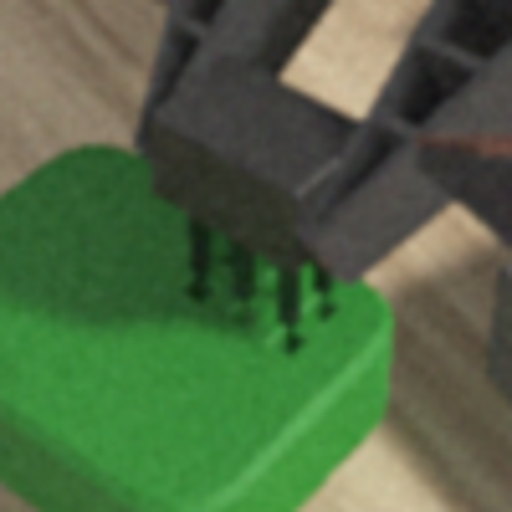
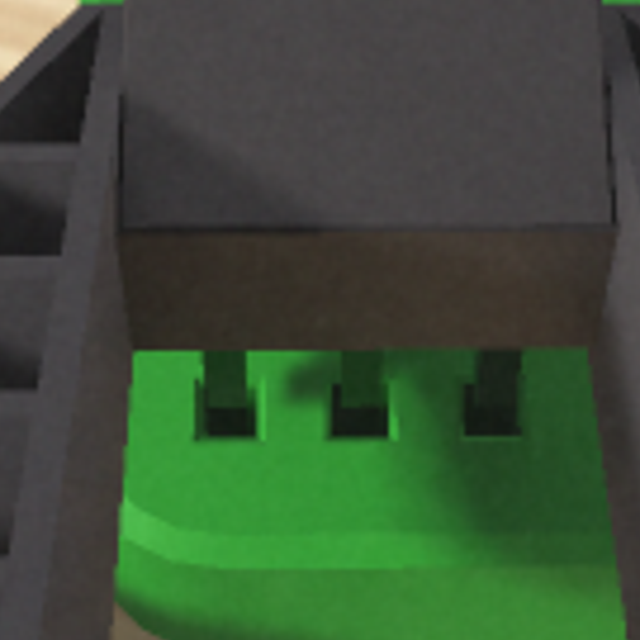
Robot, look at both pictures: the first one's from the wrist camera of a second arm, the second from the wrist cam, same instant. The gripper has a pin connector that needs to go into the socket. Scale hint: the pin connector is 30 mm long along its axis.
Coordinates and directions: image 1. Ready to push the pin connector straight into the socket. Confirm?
Yes. It's lined up and straight, so push it straight in.
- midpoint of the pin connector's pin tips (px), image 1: (262, 279)
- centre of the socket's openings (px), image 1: (261, 298)
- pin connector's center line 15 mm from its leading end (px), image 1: (261, 202)
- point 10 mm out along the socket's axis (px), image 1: (260, 249)
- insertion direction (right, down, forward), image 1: [0.01, 0.77, 0.64]
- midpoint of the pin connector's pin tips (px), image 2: (360, 326)
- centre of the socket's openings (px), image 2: (359, 347)
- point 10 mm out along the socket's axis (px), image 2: (360, 277)
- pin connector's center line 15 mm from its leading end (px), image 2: (361, 213)
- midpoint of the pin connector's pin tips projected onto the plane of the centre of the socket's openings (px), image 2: (359, 351)
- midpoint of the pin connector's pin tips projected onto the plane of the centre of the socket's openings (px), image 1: (262, 297)
